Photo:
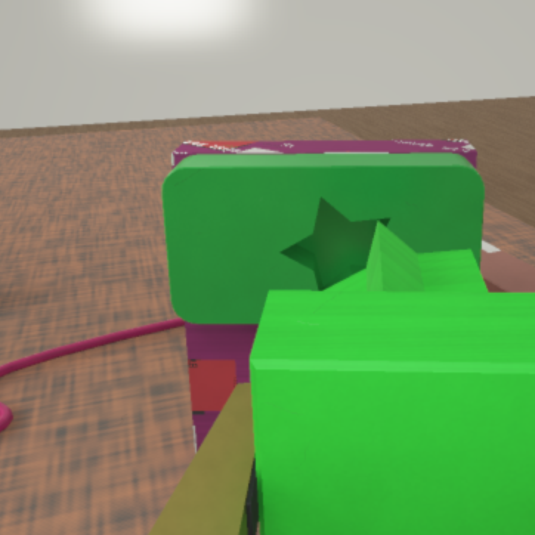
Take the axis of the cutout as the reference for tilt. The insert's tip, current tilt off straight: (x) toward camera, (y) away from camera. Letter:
x
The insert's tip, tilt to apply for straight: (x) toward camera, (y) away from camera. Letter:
y
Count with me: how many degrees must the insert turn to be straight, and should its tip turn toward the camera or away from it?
2.1 degrees, away from the camera.
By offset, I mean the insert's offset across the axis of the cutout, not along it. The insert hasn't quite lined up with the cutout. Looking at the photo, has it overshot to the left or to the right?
It has overshot to the right.
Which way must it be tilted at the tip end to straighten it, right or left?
left
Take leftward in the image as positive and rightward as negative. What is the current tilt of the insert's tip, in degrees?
-1.8°
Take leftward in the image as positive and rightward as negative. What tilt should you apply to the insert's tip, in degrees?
1.8°
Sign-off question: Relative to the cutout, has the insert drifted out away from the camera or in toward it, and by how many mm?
In toward the camera, 8.8 mm
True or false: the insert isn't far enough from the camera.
True
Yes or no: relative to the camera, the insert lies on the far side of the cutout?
No
